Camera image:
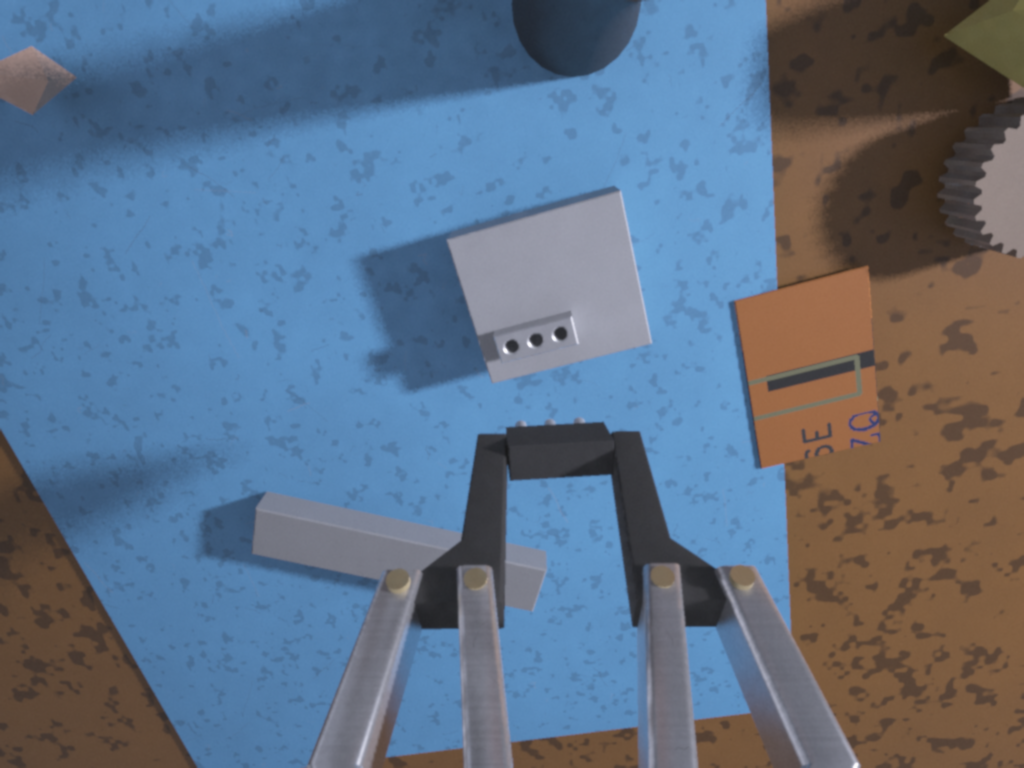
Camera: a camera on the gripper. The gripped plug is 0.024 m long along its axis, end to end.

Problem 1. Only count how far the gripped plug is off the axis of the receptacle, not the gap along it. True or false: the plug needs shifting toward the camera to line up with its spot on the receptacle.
True
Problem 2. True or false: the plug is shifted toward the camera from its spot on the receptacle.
False
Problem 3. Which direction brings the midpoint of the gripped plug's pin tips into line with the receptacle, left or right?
left
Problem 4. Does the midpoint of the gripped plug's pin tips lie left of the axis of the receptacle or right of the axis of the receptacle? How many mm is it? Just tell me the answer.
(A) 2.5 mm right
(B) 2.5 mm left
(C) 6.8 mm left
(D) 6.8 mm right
A
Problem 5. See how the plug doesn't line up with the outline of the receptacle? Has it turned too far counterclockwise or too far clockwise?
clockwise
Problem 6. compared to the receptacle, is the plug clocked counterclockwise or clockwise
clockwise
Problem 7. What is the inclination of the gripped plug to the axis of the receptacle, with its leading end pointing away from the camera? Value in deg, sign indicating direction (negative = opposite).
5
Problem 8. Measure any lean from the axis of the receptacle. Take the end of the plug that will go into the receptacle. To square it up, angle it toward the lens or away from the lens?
Toward the lens
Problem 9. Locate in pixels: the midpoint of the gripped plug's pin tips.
[549, 424]
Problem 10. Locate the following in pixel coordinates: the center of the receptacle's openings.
[536, 340]
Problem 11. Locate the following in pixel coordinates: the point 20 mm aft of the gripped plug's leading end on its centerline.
[559, 454]
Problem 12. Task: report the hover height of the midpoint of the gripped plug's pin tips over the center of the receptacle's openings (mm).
34.8 mm
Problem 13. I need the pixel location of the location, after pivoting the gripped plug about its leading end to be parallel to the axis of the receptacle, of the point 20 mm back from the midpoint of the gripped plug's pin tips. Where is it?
[552, 461]
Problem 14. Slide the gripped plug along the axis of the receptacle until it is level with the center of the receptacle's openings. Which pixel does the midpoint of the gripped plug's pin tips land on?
[546, 376]
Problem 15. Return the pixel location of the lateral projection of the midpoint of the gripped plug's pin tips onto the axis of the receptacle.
[537, 383]
